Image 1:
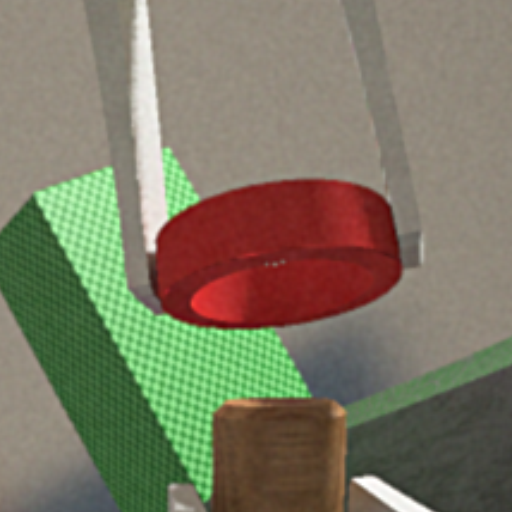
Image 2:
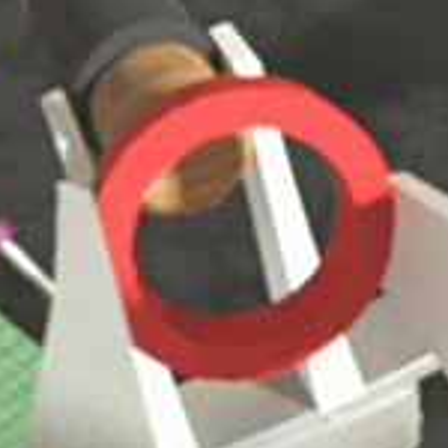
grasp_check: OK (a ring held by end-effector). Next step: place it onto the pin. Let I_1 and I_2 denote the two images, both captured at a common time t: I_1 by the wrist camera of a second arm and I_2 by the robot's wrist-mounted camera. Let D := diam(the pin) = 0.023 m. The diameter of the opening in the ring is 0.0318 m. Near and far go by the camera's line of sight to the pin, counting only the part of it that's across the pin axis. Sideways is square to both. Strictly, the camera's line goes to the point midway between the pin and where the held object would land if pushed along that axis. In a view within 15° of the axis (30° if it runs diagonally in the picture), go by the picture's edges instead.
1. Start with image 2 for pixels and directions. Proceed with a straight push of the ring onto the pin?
No. Tilt the ring's rear end 18° farther from the camera, pivoting on its leading end. Then slide it straight on.
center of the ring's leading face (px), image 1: (282, 294)
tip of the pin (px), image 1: (279, 401)
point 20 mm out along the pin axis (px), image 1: (278, 284)
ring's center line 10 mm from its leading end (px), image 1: (275, 240)
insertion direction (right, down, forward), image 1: [0.00, 1.00, -0.08]
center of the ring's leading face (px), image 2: (230, 216)
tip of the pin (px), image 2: (189, 161)
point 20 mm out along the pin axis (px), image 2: (230, 229)
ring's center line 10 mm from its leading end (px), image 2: (244, 239)
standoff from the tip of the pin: 18.4 mm
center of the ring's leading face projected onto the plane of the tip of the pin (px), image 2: (193, 155)
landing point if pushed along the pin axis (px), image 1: (283, 401)
